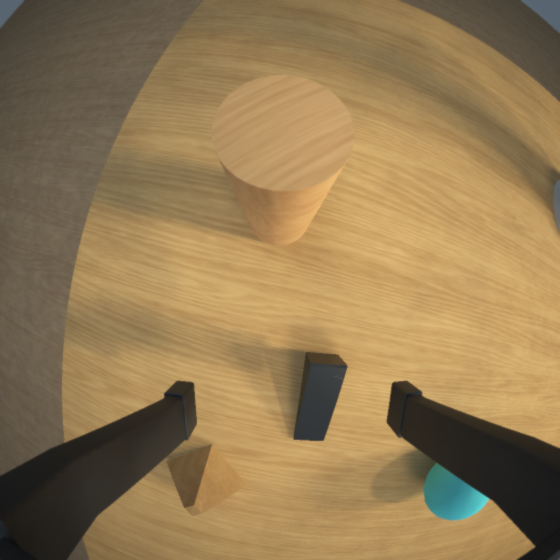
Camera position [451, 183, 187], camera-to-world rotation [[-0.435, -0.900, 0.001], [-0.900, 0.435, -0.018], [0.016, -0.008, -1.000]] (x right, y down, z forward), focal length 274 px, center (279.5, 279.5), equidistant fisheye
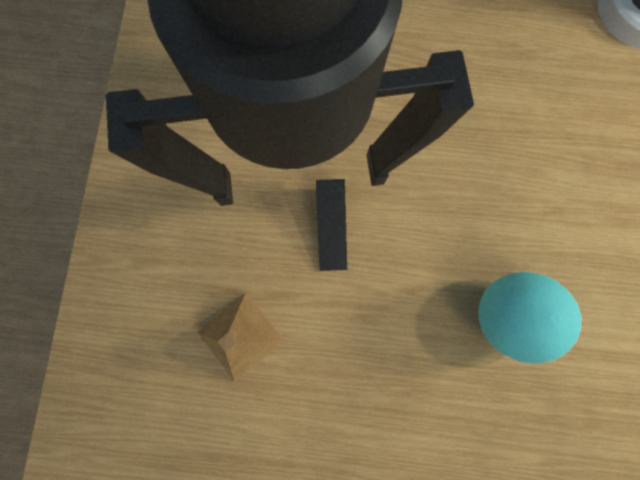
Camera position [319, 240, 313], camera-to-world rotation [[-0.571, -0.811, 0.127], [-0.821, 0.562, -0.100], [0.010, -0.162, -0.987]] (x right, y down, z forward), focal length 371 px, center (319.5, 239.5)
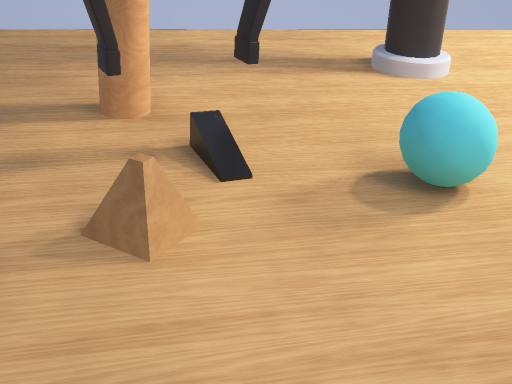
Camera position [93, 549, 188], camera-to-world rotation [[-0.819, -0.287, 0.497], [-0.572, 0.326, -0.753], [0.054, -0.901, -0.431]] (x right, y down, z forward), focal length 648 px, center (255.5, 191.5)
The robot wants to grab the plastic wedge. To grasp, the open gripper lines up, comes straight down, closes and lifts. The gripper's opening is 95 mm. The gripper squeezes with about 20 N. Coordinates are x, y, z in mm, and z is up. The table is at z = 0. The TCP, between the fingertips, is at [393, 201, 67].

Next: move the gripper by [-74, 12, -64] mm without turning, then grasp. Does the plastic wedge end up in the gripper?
No
